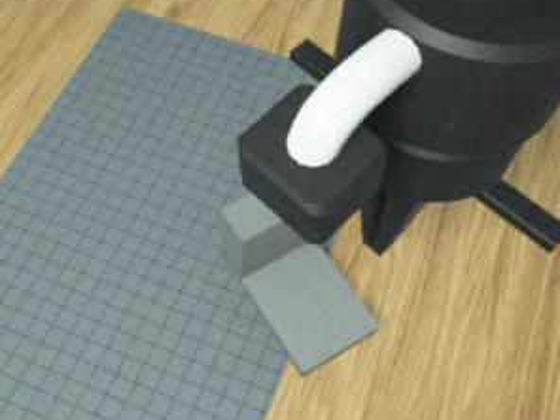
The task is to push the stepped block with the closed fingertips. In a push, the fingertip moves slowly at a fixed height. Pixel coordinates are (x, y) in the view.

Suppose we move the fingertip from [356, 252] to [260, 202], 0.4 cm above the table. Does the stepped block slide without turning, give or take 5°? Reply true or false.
false
